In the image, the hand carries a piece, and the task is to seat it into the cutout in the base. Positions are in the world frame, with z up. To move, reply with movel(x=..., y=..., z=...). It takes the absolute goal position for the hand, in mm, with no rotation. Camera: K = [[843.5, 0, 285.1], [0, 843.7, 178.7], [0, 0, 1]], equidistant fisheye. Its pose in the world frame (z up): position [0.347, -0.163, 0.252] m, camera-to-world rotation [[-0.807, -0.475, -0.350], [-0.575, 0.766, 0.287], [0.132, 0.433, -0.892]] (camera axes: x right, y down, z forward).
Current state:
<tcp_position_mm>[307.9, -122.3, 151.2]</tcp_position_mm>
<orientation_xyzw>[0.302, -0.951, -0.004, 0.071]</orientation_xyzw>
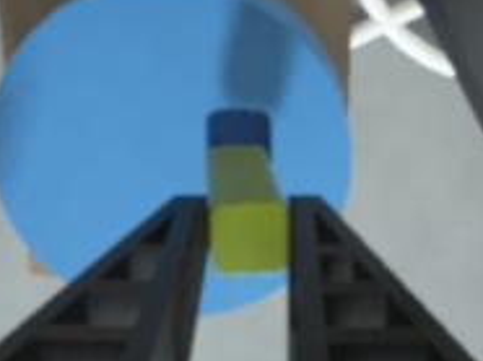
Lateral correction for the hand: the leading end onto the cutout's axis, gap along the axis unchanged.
movel(x=309.4, y=-124.7, z=151.2)
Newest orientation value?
[0.302, -0.951, -0.004, 0.071]
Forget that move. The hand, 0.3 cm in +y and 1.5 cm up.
movel(x=307.9, y=-119.3, z=166.2)
